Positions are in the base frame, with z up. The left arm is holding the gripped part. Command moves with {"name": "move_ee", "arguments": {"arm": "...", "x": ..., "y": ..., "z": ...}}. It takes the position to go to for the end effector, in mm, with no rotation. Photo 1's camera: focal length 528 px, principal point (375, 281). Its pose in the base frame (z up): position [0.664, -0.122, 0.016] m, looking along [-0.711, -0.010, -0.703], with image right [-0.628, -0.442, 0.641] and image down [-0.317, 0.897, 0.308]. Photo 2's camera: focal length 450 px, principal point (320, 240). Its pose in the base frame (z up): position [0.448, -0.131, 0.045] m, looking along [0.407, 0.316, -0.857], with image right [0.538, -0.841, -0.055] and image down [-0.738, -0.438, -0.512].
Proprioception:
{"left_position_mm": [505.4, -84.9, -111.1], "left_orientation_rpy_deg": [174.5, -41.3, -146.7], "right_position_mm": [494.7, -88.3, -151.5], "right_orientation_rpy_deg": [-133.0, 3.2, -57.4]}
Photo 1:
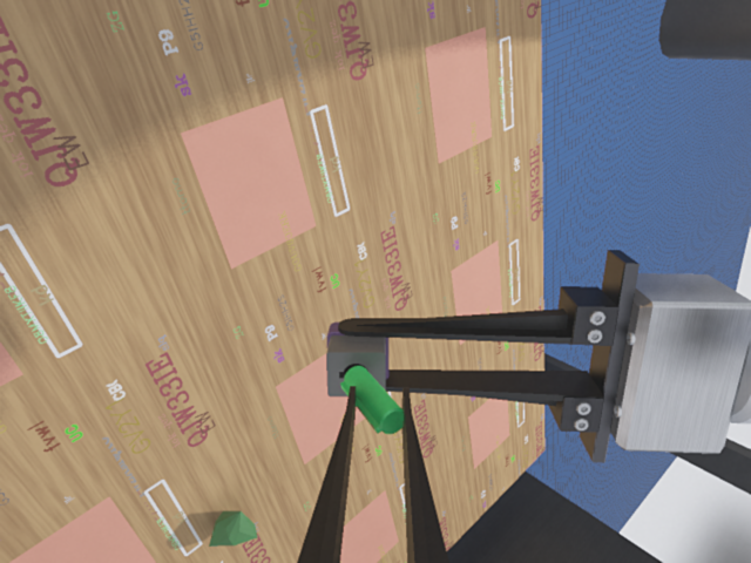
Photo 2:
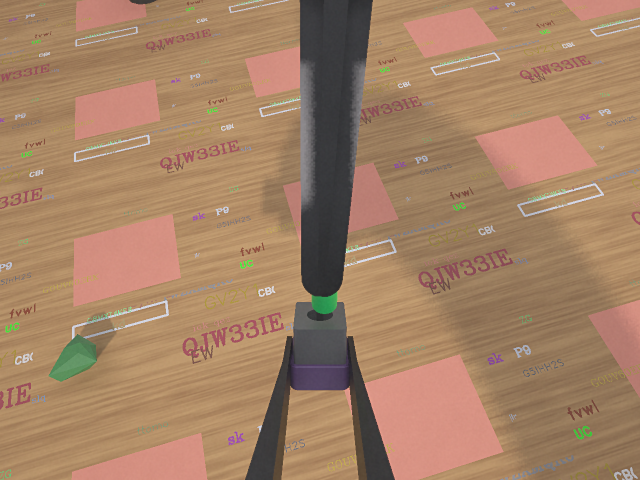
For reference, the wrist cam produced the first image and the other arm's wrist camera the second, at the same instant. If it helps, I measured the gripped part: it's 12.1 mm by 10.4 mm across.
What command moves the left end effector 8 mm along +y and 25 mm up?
{"name": "move_ee", "arguments": {"arm": "left", "x": 505.4, "y": -76.9, "z": -86.1}}

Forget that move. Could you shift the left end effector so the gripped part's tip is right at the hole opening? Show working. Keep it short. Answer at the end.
Now at [505.4, -84.9, -111.1]
Move by [-3.6, 0.1, -3.4]
x: 505.4 - 3.6 = 501.8
y: -84.9 + 0.1 = -84.8
z: -111.1 - 3.4 = -114.5
=> {"name": "move_ee", "arguments": {"arm": "left", "x": 501.8, "y": -84.8, "z": -114.5}}
